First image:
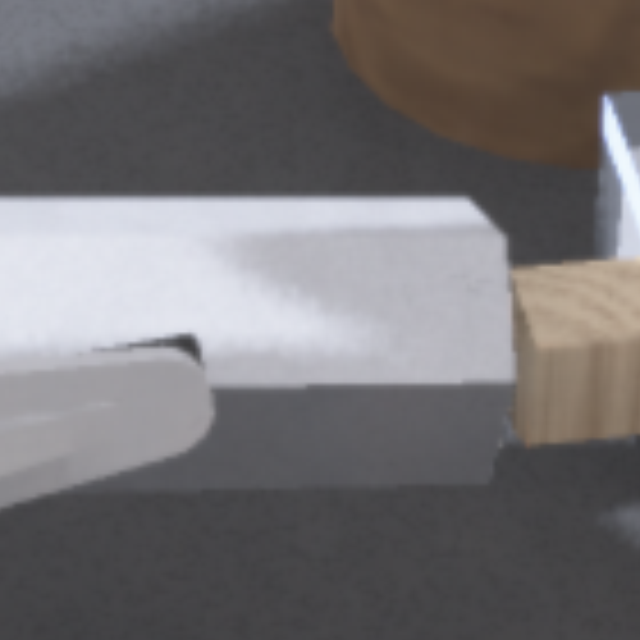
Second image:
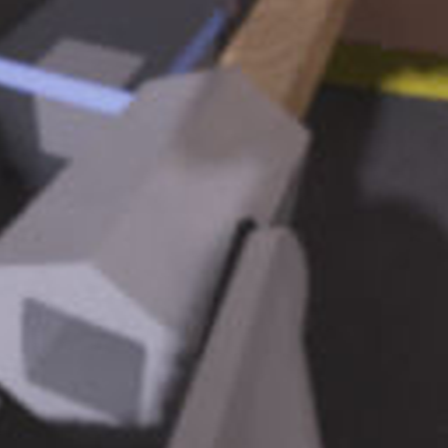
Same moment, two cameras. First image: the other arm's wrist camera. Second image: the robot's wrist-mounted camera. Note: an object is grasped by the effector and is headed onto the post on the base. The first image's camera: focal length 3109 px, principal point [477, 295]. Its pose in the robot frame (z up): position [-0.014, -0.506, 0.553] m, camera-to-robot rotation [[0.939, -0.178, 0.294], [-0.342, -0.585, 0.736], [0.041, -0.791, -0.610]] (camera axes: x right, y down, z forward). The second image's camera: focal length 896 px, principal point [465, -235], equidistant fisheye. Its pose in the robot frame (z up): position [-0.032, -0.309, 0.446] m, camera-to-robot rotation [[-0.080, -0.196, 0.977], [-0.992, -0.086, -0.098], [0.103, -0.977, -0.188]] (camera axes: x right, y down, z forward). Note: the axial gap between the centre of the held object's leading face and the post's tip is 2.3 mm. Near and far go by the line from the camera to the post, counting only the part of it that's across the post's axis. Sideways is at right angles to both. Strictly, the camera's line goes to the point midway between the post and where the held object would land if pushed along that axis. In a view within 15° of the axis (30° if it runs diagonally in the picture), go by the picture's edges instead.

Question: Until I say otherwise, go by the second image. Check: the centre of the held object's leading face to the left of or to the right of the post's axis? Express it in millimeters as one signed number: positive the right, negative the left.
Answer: -1.5
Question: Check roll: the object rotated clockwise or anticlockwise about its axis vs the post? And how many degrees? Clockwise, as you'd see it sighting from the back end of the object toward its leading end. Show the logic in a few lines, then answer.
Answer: Across its leading end, its midline runs from [142, 121] to [301, 173]
Matched to the post, that would run from [141, 131] to [303, 163]
So it's rolled about 8° clockwise
Answer: 8° clockwise
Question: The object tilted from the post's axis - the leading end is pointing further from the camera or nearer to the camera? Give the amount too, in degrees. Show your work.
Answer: If it were straight, the object would be seen about 40° from end-on
It's seen about 34° from end-on
Its back end leans 40 - 34 = 6° nearer to the camera, so its leading end points further from the camera
Answer: 6° further
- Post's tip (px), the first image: [505, 358]
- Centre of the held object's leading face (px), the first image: [480, 339]
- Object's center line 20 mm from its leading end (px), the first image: [274, 342]
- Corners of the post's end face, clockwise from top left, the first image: [496, 281], [519, 349], [514, 436], [491, 367]
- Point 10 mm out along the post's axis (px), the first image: [403, 368]
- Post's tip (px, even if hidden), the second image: [230, 151]
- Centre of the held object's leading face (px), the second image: [220, 148]
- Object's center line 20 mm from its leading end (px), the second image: [173, 221]
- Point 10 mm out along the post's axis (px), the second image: [209, 191]
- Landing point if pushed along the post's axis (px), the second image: [225, 139]
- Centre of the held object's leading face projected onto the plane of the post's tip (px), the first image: [504, 337]
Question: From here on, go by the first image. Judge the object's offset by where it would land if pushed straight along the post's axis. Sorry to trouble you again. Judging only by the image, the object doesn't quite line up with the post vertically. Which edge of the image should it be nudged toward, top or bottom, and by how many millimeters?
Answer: Bottom, 2.0 mm
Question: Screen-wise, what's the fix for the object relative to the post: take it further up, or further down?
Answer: Take it further down on the screen.
